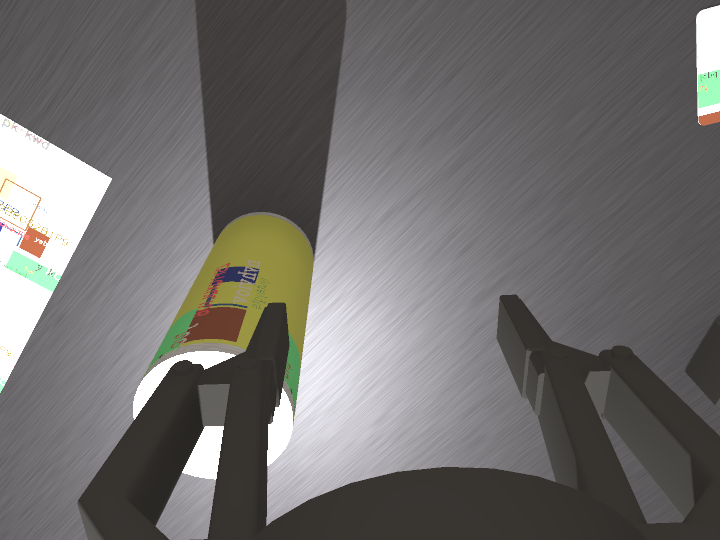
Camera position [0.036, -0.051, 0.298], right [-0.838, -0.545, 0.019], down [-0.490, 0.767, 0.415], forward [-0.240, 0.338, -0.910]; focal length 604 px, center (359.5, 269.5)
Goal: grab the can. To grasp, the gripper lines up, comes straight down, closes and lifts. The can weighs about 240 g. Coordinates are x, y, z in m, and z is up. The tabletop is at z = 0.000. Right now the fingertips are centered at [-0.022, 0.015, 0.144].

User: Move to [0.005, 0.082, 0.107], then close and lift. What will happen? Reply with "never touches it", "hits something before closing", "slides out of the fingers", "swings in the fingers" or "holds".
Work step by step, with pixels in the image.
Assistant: Open fingertips: [142, 375] and [306, 370]
Their height above the table: 0.107 m
Way in: clear.
The fingers overlap it by 0.027 m from their tips.
Width at the pads: 0.052 m
Once gripped, the pads press on it head-on.
Weight: about 240 g
Center of mass: [244, 320], 0.000 m horizontally from the middle of where it's gripped
The pads can hold that.
Answer: holds
